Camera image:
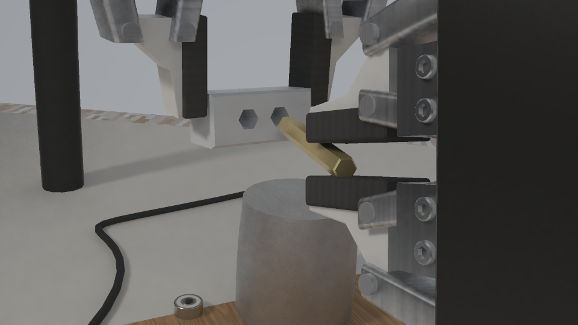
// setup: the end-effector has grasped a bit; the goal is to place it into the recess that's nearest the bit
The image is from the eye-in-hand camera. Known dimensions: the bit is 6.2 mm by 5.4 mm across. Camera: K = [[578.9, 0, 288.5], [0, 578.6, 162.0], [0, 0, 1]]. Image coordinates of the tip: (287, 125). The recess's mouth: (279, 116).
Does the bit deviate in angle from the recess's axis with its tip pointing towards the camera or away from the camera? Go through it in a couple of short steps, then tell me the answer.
Tip at (287, 125)
30 mm back along its center line: (324, 153)
If it were straight, that would be at (349, 136)
The difference has a component of 19.0 px towards the camera
At about 3.13 px/mm, that's 19.0 / 3.13 = 6.1 mm
Its tail end leans asin(6.1 / 30) = 12° that way, so its tip points away from the camera
So: Away
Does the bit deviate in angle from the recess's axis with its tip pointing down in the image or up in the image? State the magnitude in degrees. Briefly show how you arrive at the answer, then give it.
Tip at (287, 125)
30 mm back along its center line: (324, 153)
If it were straight, that would be at (349, 136)
The difference has a component of 20.6 px down in the image
At about 3.96 px/mm, that's 20.6 / 3.96 = 5.2 mm
Its tail end leans asin(5.2 / 30) = 10° that way, so its tip points up in the image
So: 10° up
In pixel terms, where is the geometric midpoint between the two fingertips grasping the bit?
(327, 159)
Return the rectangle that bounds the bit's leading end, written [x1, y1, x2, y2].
[277, 116, 296, 133]
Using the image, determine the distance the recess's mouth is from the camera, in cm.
17.8 cm
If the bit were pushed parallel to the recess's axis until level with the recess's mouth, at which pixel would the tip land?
(276, 123)
